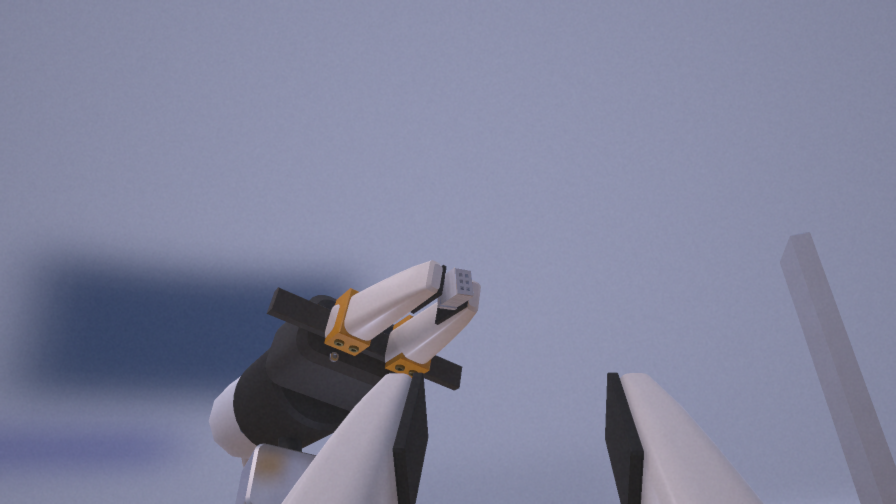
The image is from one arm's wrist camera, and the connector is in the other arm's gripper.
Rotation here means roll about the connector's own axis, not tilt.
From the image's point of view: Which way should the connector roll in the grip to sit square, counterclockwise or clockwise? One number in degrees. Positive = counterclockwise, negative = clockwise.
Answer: -16
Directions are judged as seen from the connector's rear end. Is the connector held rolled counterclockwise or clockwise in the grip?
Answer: clockwise
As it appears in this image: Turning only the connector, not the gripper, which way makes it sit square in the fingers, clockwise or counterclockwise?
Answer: clockwise
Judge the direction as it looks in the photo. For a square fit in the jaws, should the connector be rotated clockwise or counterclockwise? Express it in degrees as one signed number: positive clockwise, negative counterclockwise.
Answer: 16
